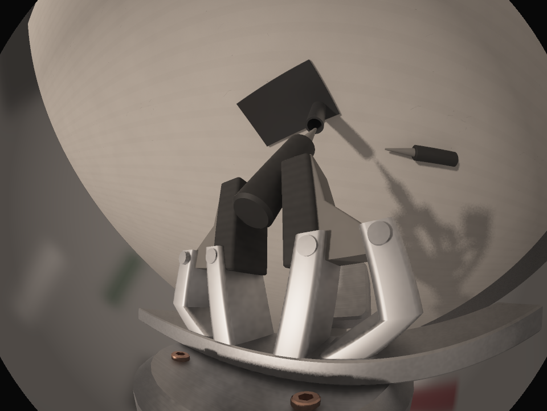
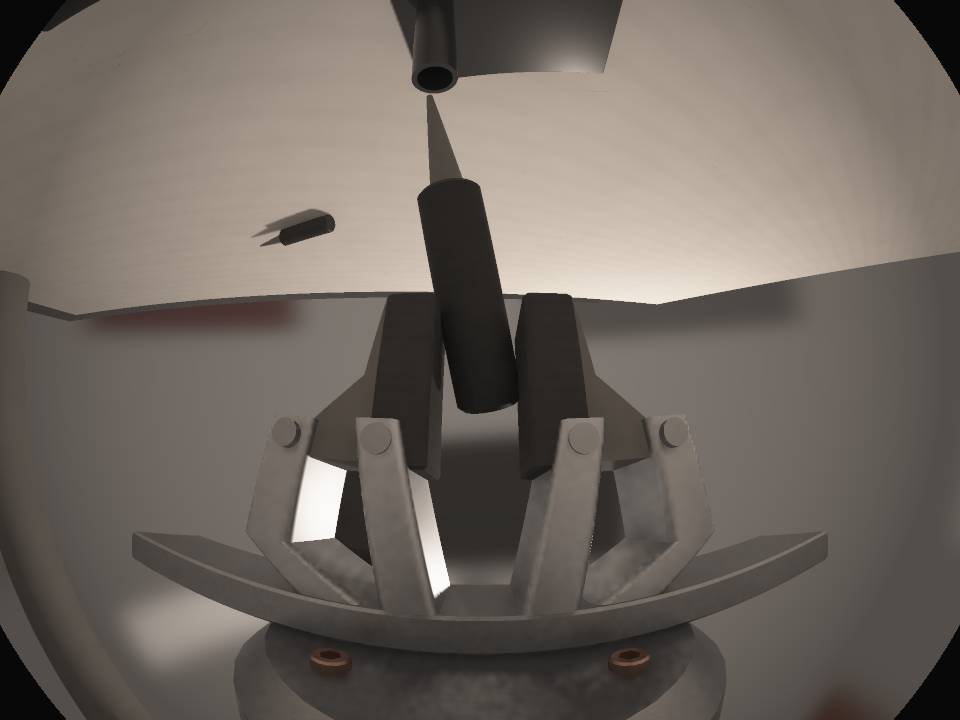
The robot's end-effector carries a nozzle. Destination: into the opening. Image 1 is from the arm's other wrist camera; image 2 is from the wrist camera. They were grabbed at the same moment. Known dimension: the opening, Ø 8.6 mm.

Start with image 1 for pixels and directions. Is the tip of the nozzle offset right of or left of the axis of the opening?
right
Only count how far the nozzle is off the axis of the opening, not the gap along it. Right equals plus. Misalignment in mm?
1 mm
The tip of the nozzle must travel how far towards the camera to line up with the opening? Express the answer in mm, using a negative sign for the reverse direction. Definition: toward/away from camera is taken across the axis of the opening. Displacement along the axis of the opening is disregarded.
-1
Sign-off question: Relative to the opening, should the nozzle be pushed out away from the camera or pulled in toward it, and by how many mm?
Out away from the camera, 1 mm
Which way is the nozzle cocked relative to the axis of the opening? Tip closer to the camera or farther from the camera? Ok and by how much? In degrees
farther, 1 deg
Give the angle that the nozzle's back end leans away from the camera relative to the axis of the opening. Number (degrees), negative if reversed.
-1
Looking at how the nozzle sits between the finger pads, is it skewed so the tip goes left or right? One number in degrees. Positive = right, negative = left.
11
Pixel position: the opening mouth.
(314, 125)
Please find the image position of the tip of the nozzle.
(315, 128)
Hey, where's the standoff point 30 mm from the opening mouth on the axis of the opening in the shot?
(308, 148)
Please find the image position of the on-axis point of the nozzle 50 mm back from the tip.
(280, 174)
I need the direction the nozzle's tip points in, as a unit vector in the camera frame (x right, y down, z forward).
[0.42, -0.63, 0.66]
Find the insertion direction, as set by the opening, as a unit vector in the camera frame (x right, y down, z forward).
[0.26, -0.69, 0.68]
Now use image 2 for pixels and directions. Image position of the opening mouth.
(434, 78)
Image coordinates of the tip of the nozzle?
(429, 96)
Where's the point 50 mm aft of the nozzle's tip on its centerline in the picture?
(469, 301)
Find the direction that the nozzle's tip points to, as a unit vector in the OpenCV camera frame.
[-0.19, -0.98, -0.09]
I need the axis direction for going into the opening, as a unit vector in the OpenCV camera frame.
[-0.07, -1.00, 0.01]
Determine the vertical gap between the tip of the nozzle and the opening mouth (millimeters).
7 mm
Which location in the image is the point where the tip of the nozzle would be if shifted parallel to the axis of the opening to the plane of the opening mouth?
(429, 79)
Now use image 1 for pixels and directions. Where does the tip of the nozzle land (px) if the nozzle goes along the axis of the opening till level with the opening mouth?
(316, 124)
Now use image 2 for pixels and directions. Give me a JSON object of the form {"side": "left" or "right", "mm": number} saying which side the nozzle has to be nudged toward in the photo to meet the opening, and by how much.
{"side": "right", "mm": 1}
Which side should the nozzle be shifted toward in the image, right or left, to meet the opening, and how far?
Right, 1 mm
